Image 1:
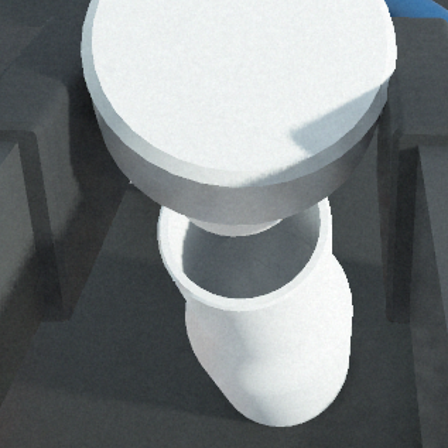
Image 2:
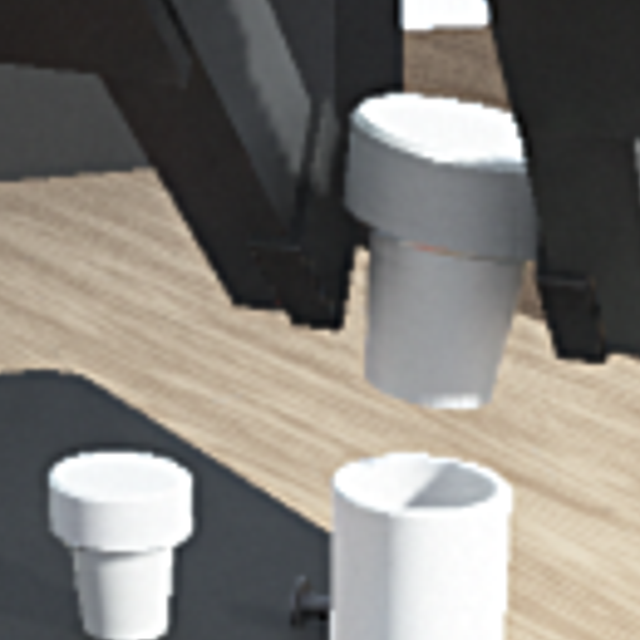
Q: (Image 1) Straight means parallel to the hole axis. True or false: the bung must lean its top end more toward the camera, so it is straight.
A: False

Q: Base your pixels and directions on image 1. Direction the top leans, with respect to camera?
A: Toward the camera.

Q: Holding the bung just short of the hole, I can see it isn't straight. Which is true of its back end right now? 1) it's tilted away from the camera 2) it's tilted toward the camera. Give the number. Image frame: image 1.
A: 2

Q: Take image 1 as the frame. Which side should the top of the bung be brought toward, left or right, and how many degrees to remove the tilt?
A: Left, 6°

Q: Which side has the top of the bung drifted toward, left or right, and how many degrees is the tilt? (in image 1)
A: Right, 6°

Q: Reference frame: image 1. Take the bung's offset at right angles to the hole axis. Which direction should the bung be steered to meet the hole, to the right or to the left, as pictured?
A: It should be steered to the left.

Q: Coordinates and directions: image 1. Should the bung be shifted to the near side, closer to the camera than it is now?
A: Yes

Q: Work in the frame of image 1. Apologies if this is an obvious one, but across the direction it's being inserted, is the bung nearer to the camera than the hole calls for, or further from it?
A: further

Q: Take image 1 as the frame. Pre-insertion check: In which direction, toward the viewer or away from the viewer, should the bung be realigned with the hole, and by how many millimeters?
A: Toward the viewer, 2.3 mm
